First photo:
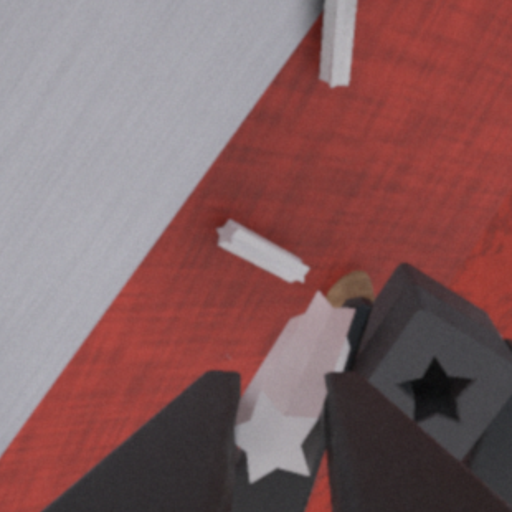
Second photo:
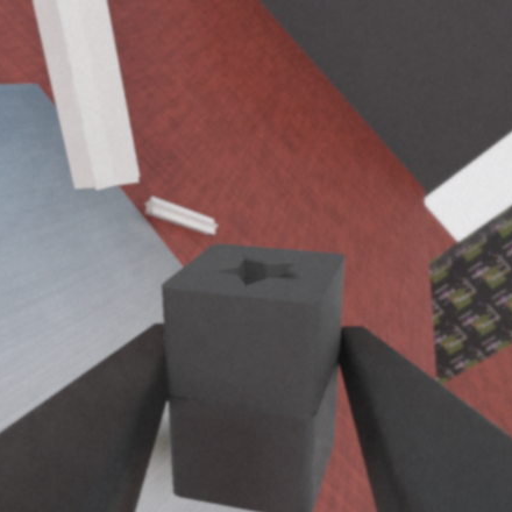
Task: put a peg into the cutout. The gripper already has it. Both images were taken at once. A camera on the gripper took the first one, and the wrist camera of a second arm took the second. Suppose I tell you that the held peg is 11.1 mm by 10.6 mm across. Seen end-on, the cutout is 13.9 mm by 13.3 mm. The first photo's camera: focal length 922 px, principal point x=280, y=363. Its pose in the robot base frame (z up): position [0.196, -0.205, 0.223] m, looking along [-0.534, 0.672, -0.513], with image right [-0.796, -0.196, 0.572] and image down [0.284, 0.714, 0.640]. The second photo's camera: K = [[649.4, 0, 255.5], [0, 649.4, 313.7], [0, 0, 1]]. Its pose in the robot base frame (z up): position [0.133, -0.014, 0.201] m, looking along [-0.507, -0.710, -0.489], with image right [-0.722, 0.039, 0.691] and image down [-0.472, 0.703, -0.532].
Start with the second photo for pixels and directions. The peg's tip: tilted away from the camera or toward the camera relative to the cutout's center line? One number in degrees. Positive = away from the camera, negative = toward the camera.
-3

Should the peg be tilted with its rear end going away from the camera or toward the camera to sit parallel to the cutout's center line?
Toward

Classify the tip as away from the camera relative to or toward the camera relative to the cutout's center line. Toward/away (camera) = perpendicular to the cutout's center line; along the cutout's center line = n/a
Away

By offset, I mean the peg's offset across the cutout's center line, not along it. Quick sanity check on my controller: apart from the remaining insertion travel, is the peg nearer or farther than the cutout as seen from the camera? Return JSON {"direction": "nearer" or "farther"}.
{"direction": "farther"}

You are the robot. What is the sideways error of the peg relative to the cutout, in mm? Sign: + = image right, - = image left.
-23.3 mm

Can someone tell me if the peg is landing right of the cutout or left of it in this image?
It's landing left of it.

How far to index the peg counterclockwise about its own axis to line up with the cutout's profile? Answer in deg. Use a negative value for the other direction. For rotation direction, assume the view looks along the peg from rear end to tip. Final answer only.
-7
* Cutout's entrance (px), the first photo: x=435, y=393
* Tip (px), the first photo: x=324, y=324
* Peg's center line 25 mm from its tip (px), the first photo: x=306, y=364
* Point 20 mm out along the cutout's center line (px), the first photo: x=450, y=438
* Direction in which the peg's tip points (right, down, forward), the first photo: [0.15, -0.27, 0.95]
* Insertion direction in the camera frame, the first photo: [0.03, -0.34, 0.94]
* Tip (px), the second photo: x=110, y=183
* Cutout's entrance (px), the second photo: x=259, y=269
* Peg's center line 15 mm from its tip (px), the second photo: x=91, y=88
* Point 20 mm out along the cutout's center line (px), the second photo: x=259, y=138
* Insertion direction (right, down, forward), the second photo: [0.00, 0.93, 0.38]
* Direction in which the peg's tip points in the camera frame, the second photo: [0.13, 0.93, 0.34]
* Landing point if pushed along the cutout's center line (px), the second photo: x=115, y=250
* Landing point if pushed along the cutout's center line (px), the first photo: x=324, y=305

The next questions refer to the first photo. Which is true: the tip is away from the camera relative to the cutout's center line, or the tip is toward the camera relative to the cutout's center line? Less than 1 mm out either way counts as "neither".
Toward

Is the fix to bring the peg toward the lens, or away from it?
Away from the lens, 21.0 mm.

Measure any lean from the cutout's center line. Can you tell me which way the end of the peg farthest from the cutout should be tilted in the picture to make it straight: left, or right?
Right
